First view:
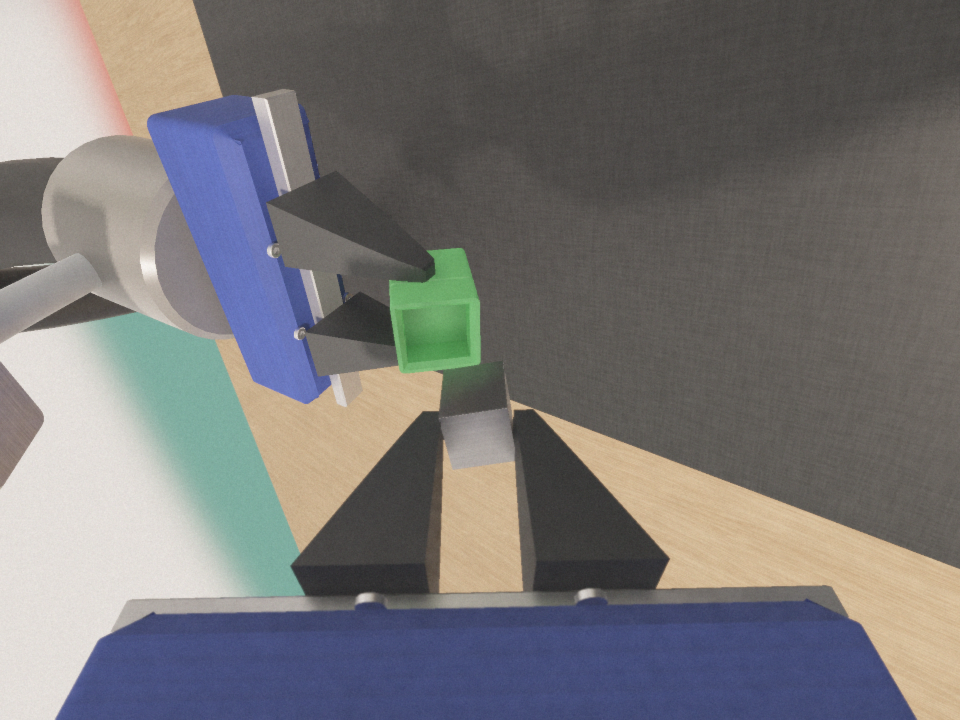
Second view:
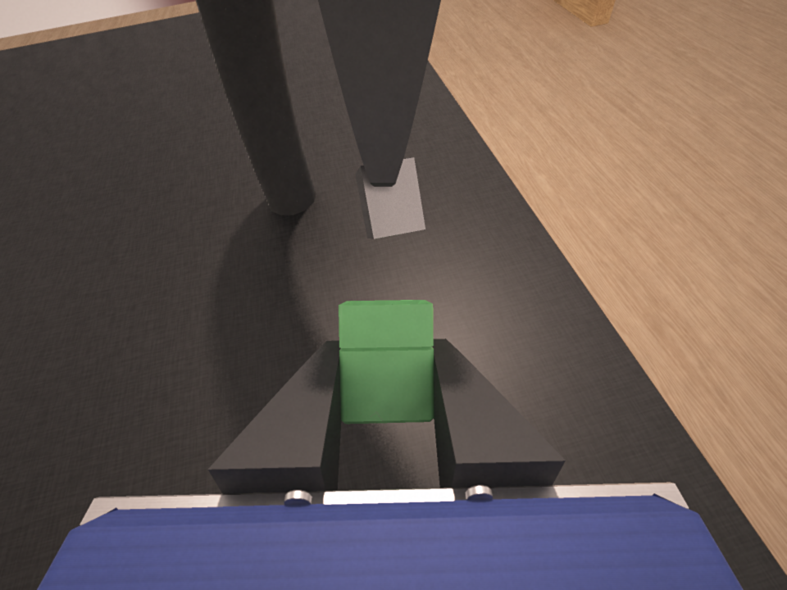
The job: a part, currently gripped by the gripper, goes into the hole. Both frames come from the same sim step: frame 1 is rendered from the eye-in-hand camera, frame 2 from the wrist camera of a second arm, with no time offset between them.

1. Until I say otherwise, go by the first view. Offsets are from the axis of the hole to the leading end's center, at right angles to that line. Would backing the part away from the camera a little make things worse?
Yes
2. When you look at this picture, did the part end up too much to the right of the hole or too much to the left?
right
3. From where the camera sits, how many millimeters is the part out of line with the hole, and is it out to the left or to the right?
9 mm, to the right
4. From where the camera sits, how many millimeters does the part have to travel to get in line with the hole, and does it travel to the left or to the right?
9 mm, to the left
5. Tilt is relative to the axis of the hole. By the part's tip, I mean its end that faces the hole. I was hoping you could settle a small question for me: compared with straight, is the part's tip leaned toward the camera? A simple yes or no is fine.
No
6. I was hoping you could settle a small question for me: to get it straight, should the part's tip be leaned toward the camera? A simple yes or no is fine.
Yes
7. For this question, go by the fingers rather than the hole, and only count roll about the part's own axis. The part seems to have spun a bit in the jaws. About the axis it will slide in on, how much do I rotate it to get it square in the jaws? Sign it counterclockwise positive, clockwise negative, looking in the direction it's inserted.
-10°
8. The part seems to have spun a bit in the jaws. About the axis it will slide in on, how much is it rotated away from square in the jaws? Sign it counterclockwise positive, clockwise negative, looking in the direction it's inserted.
10°
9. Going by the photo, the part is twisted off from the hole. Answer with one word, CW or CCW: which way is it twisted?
CCW
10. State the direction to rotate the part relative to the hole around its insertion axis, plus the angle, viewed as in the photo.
clockwise, 9°
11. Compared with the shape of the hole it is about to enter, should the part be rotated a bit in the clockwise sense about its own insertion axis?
Yes
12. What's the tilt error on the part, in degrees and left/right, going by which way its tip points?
7° right
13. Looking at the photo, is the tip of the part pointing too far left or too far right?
It's pointing too far right.
